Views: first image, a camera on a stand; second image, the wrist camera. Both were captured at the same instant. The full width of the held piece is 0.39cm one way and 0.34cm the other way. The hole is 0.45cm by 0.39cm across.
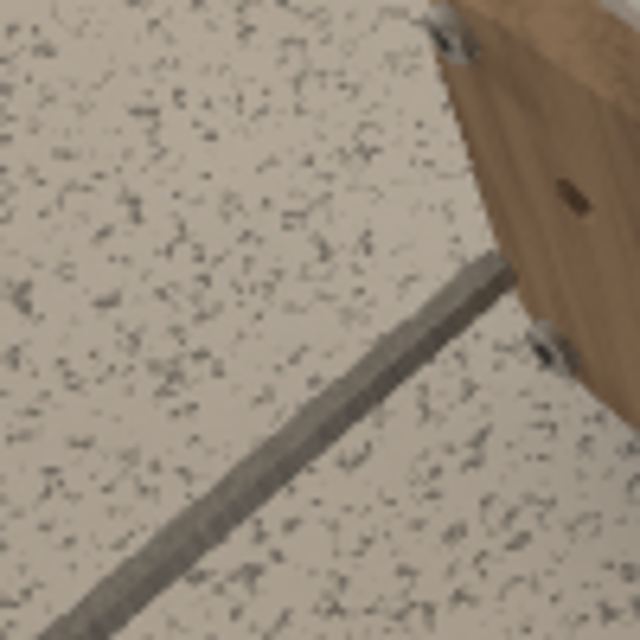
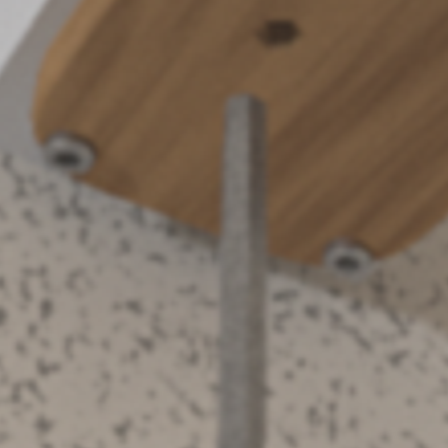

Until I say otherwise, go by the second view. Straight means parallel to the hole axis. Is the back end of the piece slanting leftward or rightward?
It slants rightward.
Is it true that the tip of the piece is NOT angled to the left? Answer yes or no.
no
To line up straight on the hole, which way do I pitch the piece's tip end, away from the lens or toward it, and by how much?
Away from the lens, 2°
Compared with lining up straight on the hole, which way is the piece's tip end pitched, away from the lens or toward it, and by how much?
Toward the lens, 2°
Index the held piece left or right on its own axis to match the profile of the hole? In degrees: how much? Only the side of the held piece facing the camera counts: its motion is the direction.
Unclear from this view: somewhere between 7° left and 24° right. A closer look or another angle would help.
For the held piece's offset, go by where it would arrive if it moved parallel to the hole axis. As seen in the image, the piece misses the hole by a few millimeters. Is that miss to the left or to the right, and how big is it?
To the left, 2.5 mm
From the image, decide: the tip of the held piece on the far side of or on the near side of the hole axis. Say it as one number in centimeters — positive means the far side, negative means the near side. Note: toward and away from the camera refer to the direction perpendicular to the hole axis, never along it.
0.18
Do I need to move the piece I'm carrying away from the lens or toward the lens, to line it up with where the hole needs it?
I need to move it toward the lens.
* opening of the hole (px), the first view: (575, 199)
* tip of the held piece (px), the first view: (502, 265)
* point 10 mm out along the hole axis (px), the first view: (473, 278)
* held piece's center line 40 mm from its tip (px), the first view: (97, 615)
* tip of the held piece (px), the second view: (245, 105)
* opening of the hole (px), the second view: (279, 35)
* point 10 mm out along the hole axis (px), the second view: (273, 124)
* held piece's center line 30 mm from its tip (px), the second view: (241, 415)
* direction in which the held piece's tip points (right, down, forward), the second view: [0.01, -0.85, 0.53]
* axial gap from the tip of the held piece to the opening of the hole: 0.66 cm
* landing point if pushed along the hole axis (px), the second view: (250, 47)
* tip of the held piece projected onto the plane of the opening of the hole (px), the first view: (569, 213)
